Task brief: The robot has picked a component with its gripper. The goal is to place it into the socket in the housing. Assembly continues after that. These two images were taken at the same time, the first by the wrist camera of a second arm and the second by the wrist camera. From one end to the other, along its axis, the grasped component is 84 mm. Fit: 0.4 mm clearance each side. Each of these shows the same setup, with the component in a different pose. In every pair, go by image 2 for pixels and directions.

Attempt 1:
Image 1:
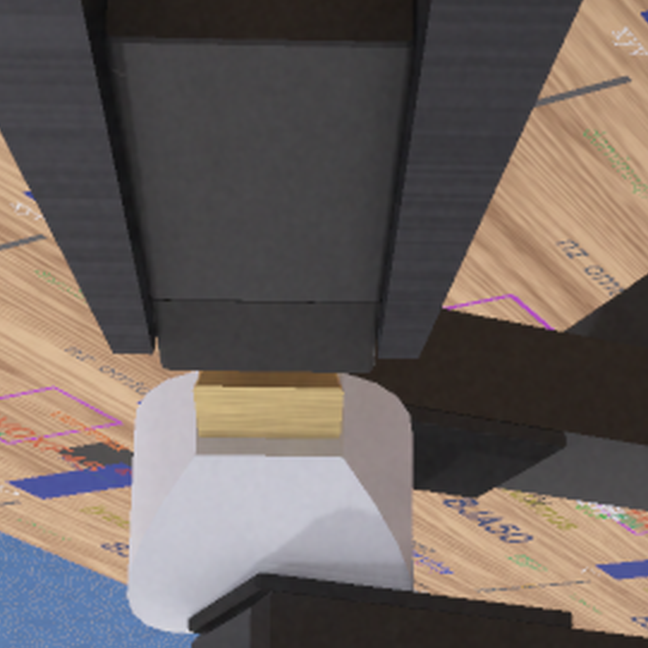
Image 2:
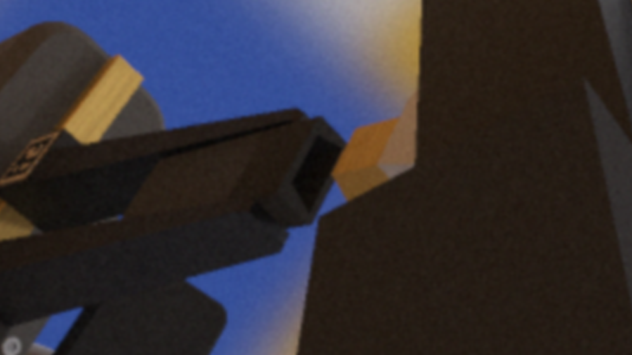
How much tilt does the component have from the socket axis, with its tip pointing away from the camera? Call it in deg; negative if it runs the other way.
0
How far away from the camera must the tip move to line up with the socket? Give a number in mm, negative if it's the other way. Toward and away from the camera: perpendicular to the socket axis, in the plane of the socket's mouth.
0
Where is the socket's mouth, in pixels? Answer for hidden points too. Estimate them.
(315, 169)
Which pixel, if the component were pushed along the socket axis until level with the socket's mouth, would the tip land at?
(315, 169)

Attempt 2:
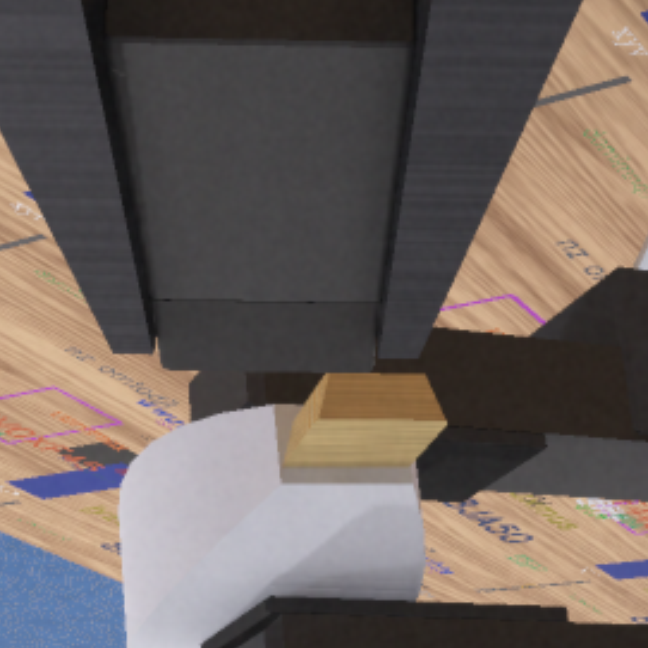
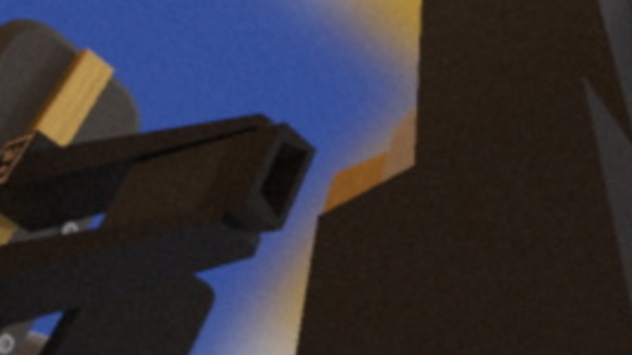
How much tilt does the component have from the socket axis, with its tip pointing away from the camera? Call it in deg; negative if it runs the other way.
-11
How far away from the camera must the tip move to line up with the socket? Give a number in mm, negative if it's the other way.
8
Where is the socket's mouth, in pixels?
(282, 175)
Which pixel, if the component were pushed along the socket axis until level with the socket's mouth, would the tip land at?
(254, 222)

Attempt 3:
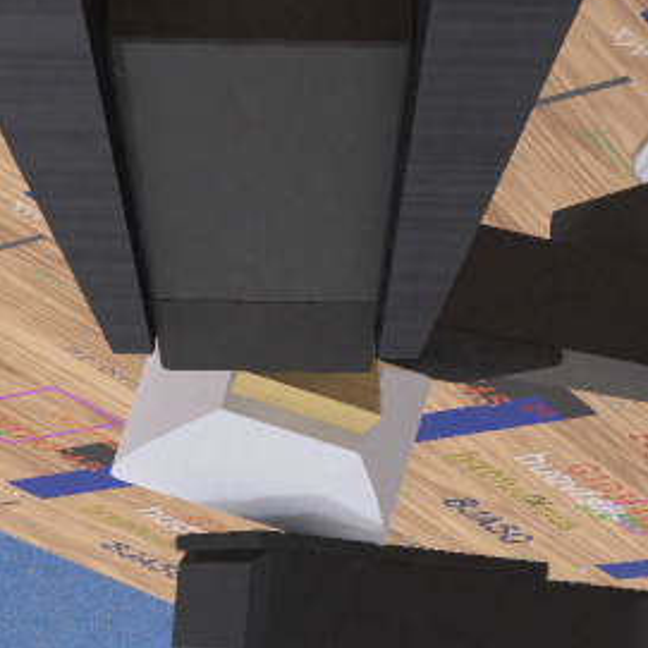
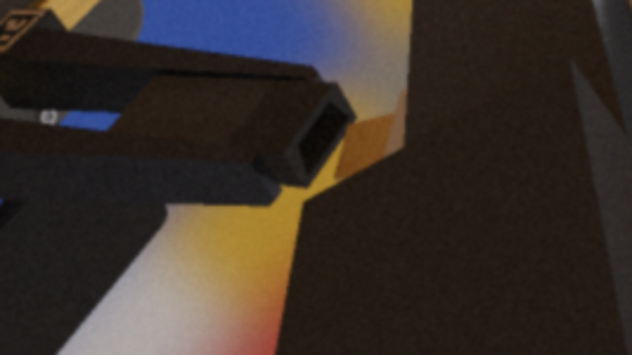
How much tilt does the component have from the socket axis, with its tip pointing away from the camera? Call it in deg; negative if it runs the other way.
6
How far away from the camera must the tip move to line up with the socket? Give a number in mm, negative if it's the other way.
3
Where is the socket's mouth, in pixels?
(321, 134)
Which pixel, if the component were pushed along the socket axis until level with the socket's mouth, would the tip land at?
(309, 155)

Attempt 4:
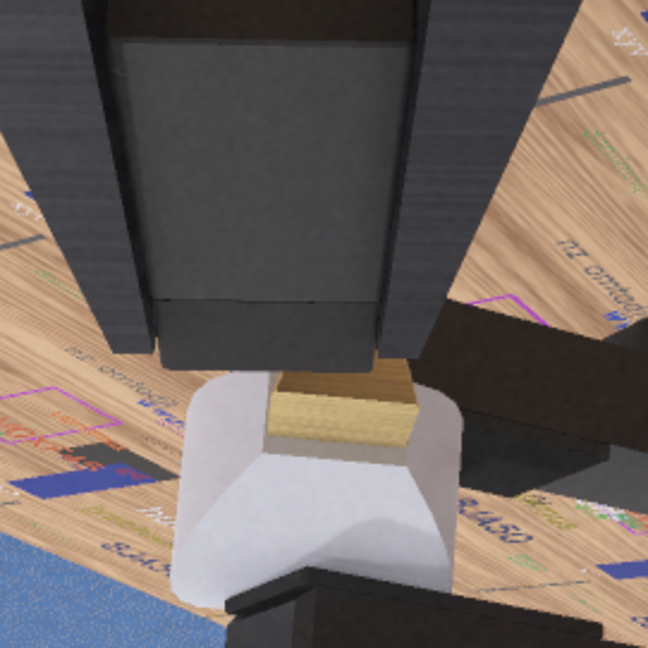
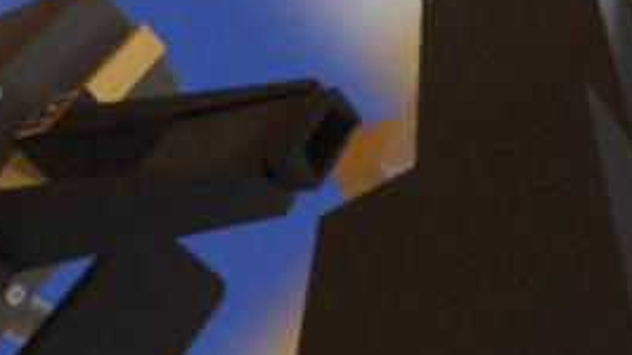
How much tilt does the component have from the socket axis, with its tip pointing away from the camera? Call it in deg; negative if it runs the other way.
0
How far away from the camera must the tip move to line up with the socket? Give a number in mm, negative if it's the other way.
5
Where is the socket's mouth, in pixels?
(327, 137)
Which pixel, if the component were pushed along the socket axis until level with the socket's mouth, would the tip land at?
(308, 167)
